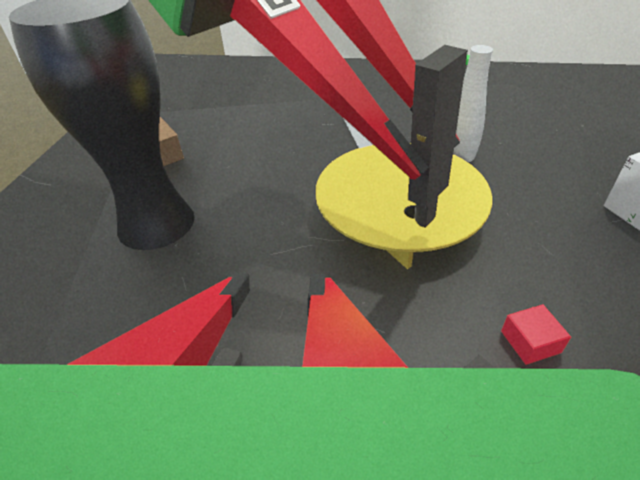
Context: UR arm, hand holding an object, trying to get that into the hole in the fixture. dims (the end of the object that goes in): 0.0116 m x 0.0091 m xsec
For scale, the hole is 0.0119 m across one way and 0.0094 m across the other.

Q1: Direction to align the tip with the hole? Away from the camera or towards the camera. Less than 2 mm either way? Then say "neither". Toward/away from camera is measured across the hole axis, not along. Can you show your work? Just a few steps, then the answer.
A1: Tip at (425,221), hole at (415,211)
Gap along the axis ≈ 10.1 mm
Pushed straight in, it lands at (423,235)
Its miss has a component of 22.5 px towards the camera
Scale that way ≈ 1.17 px/mm
Offset = 22.5 / 1.17 = 19.2 mm
So: away

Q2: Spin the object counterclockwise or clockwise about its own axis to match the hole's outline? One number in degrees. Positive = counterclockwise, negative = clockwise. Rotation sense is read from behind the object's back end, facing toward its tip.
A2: -14

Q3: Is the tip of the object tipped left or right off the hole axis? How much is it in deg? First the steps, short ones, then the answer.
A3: Tip at (425,221)
50 mm back along its center line: (433,140)
If it were straight, that would be at (438,137)
The difference has a component of 4.9 px left
At about 2.29 px/mm, that's 4.9 / 2.29 = 2.1 mm
Its back end leans asin(2.1 / 50) = 2° that way, so its tip points right
So: right, 2°

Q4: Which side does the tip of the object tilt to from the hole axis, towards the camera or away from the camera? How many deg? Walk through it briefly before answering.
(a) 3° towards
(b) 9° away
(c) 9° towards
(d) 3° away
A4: Tip at (425,221)
50 mm back along its center line: (433,140)
If it were straight, that would be at (438,137)
The difference has a component of 2.8 px towards the camera
At about 1.16 px/mm, that's 2.8 / 1.16 = 2.4 mm
Its back end leans asin(2.4 / 50) = 3° that way, so its tip points away from the camera
So: d

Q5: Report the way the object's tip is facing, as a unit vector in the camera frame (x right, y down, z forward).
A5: [0.10, 0.70, 0.71]
